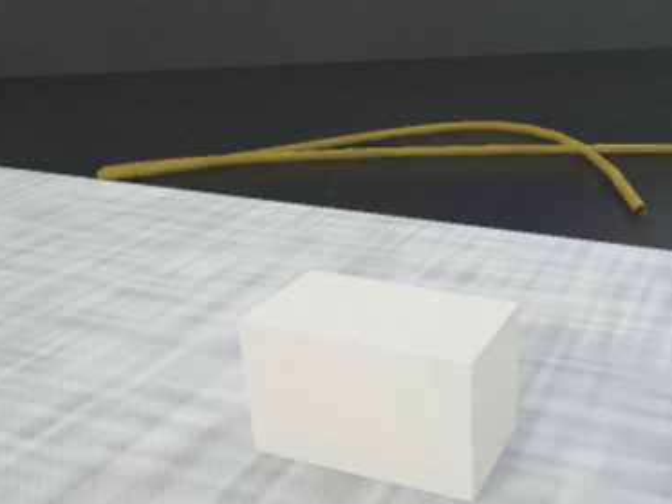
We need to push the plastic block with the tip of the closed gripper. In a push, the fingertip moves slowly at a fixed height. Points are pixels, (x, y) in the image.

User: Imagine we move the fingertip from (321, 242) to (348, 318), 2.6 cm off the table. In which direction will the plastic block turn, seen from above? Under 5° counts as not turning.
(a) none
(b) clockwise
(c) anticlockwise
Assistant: c
